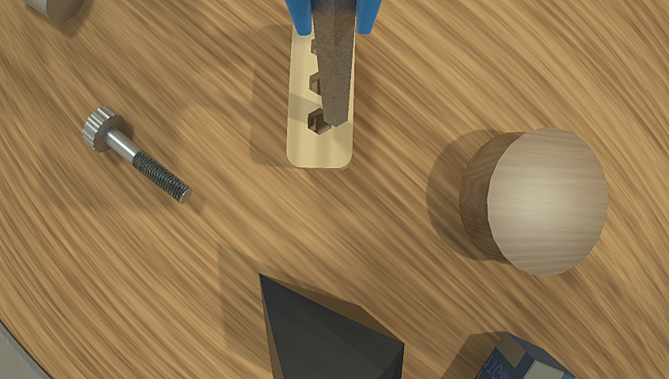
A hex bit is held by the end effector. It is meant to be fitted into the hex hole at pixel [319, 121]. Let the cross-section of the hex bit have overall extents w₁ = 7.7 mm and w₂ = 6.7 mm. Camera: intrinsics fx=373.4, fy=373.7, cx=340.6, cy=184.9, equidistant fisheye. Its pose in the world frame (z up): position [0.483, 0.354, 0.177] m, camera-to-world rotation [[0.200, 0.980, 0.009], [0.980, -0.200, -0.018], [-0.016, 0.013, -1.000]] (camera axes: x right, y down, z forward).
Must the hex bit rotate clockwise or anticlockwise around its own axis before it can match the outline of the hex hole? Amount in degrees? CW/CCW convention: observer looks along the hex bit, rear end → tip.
3° clockwise
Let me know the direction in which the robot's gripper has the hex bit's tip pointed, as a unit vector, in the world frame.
[0.16, -0.06, -0.99]
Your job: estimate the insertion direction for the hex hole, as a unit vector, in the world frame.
[0.00, 0.00, -1.00]
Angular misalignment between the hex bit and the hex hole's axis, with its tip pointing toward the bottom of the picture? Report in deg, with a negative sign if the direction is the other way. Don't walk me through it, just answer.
10
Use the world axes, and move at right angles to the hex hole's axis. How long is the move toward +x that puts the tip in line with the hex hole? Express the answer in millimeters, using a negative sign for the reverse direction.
0
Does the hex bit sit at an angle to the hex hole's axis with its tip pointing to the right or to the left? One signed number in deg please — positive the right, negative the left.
-1
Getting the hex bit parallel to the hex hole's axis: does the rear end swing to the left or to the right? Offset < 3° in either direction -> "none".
none
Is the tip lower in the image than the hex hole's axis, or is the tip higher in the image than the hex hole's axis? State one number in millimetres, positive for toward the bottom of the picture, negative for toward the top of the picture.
-1
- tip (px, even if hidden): (335, 115)
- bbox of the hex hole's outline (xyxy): [307, 108, 332, 134]
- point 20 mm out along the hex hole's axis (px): (314, 108)
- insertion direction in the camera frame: [0.02, -0.01, 1.00]
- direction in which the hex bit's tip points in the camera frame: [-0.01, 0.16, 0.99]
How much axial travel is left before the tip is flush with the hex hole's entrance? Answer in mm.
Unclear from nearly end-on: probably 5 to 18 mm. A look from the side would help.
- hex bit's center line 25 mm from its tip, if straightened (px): (332, 95)
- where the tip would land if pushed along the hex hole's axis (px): (336, 119)
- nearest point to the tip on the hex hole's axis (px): (317, 117)
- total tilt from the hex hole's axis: 10°
